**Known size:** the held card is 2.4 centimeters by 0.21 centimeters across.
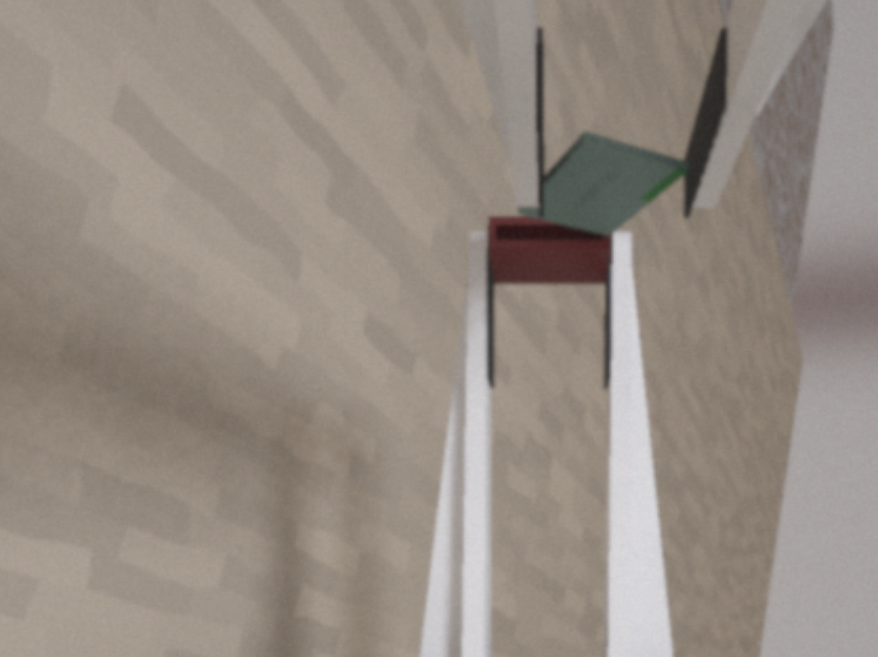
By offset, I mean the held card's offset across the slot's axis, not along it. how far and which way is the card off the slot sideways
3.4 mm right

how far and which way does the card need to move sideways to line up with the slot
3.4 mm left

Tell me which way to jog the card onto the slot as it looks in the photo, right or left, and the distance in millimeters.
Left, 3.4 millimeters

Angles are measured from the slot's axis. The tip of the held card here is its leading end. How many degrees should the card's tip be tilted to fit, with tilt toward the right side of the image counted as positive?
26°

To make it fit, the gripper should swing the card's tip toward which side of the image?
Right

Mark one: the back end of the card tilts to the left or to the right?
right
